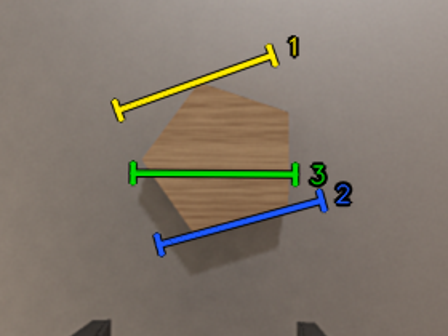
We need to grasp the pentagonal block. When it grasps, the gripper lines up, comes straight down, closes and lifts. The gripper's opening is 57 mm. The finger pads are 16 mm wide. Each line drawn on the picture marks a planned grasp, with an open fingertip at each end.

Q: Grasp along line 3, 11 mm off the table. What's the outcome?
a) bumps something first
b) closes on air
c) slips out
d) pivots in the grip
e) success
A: e
